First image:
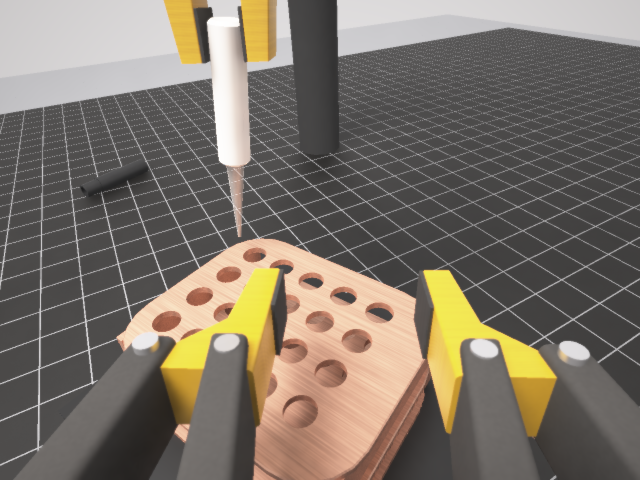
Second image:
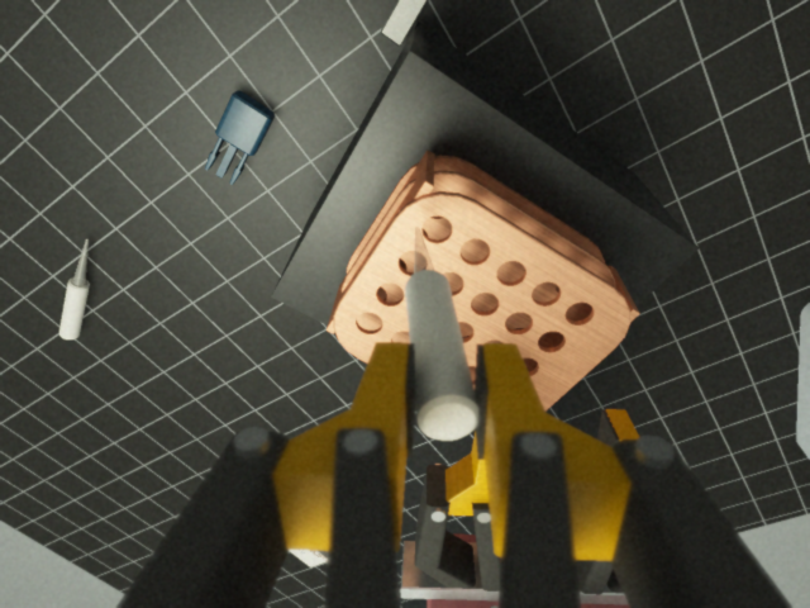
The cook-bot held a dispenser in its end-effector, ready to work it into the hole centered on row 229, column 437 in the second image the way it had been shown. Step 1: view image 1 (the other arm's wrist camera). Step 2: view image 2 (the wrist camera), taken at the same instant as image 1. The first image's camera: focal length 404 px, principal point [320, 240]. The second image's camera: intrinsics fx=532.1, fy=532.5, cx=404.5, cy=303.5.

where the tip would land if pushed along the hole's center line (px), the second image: [417, 219]
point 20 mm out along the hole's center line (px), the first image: [247, 213]
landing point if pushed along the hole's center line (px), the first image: [242, 249]

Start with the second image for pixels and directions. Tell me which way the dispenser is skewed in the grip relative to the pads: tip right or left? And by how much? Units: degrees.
6° left
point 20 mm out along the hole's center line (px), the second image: [436, 261]
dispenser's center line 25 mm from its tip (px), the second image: [424, 270]

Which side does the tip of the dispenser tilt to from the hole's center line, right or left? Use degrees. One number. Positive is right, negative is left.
-6

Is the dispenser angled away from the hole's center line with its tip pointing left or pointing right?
left
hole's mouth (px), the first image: [254, 254]

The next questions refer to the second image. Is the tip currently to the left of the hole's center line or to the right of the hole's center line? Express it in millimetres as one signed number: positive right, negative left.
-6

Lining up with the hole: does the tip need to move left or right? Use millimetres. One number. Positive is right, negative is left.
6

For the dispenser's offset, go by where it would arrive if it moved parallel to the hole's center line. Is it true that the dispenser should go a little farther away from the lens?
Yes

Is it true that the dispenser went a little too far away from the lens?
No

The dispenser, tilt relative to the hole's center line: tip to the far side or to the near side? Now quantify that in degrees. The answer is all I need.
1° to the far side

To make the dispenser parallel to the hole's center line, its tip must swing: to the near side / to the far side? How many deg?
1° to the near side
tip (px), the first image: [239, 236]
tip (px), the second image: [417, 228]

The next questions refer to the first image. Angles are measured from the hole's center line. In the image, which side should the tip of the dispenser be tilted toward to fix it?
Right

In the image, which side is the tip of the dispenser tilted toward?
Left
